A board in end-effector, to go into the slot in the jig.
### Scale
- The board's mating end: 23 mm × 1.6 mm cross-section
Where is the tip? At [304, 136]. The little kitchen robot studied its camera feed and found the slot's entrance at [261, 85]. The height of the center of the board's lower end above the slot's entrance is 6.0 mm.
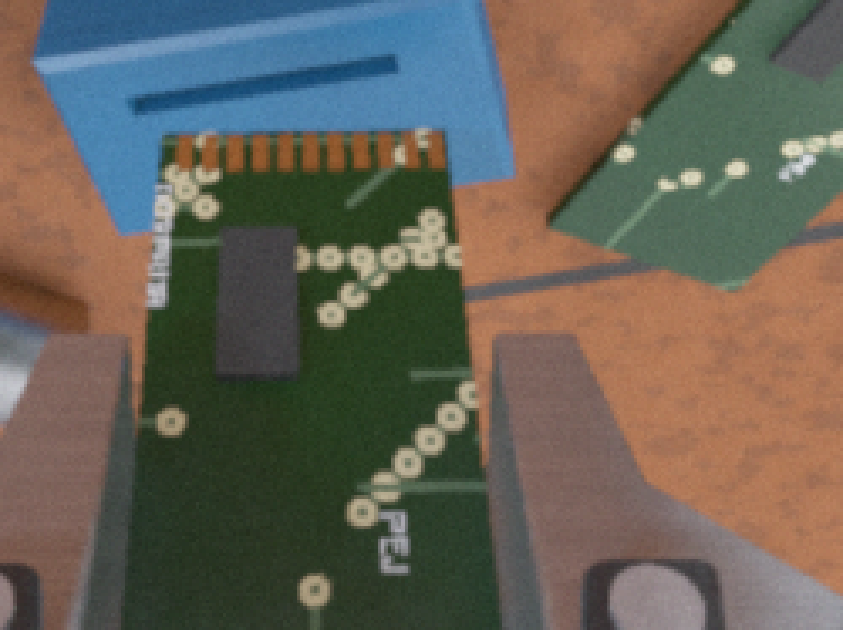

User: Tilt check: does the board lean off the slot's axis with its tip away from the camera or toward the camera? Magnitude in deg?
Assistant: Toward, 3 deg
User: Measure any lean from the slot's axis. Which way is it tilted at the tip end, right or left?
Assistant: left
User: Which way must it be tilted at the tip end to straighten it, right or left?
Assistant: right
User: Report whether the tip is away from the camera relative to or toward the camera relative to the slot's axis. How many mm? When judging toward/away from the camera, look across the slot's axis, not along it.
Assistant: Toward, 1 mm
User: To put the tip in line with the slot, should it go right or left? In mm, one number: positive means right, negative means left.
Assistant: -4
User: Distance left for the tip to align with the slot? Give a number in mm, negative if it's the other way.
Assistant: 4
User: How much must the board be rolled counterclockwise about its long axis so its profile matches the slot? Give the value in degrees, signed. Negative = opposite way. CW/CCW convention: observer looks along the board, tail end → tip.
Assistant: 14
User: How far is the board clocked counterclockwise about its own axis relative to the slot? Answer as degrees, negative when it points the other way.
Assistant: -14
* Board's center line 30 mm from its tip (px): [309, 504]
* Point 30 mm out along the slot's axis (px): [240, 408]
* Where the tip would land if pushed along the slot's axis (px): [305, 82]
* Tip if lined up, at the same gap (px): [257, 139]
